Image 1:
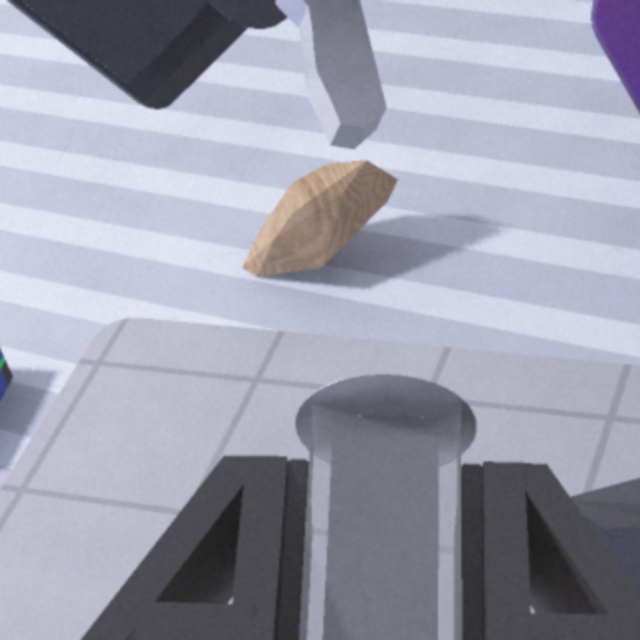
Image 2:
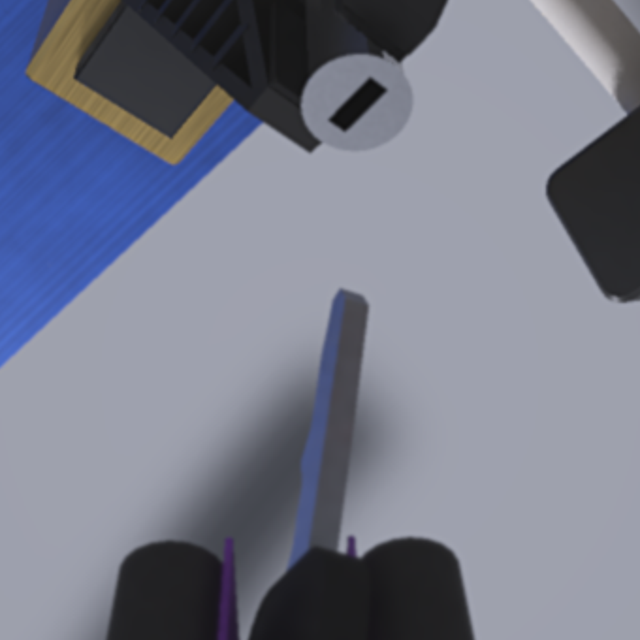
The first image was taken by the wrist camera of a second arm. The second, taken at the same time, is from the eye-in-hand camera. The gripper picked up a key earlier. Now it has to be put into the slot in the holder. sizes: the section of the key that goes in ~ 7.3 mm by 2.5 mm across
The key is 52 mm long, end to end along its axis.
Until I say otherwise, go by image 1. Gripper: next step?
Swing the key's rear end 11° right and 3° towards the camera, pivoting on its tip. Roll it 21° clockwise, as seen from its rear end. Shift the key 3.8 mm right. Then push it straight in.
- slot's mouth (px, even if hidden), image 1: (385, 427)
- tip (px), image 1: (347, 136)
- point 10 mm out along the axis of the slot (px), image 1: (388, 318)
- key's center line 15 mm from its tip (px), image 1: (320, 18)
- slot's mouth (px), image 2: (357, 105)
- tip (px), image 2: (347, 297)
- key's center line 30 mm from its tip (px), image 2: (306, 583)
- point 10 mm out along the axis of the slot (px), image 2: (362, 157)
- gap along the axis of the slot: 28.7 mm
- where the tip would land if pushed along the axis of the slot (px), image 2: (336, 126)
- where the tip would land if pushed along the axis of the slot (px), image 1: (333, 425)
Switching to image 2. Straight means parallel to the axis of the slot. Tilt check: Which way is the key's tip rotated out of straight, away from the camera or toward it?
The tip is rotated 6° toward the camera.
